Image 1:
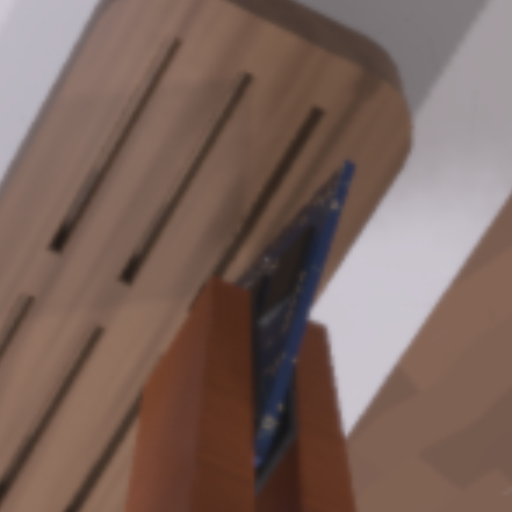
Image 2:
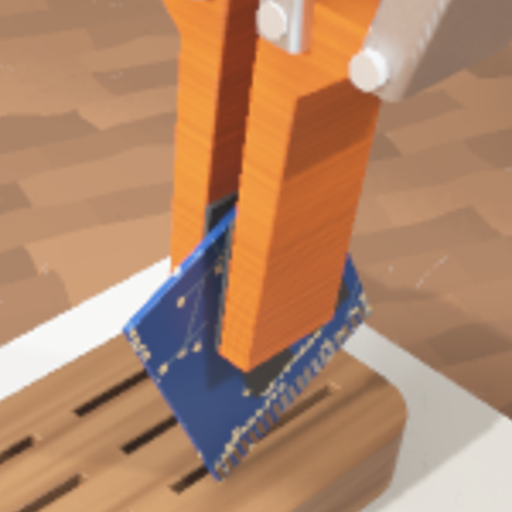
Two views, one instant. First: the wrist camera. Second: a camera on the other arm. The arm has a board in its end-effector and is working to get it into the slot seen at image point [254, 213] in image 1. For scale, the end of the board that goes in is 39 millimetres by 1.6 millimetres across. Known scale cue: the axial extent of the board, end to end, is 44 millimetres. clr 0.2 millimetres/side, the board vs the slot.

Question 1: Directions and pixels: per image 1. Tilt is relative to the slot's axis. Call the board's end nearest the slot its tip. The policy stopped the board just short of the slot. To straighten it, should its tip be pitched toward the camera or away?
Its tip should be pitched away from the camera.

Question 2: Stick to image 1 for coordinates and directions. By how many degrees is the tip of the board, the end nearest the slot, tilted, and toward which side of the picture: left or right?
18° to the right

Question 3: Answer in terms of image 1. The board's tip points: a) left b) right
b

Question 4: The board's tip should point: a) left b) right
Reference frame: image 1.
a

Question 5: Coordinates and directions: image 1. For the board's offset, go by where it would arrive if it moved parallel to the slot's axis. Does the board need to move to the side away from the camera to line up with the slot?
Yes

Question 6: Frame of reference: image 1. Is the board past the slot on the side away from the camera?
No

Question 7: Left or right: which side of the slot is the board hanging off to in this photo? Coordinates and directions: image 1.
right

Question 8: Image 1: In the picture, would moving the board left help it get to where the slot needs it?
Yes

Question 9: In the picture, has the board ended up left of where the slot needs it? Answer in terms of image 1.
No
